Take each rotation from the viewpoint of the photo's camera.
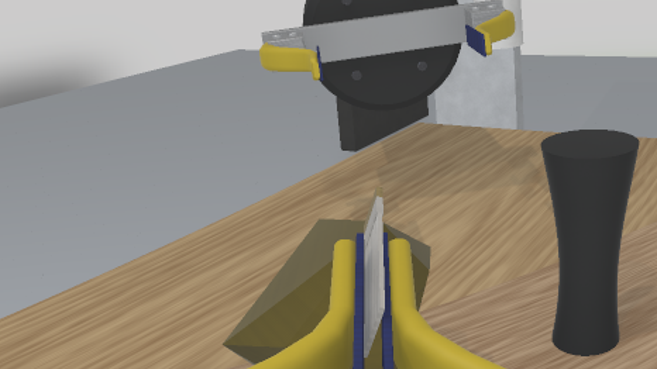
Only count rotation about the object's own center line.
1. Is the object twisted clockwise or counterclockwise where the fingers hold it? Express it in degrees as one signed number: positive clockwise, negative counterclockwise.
16
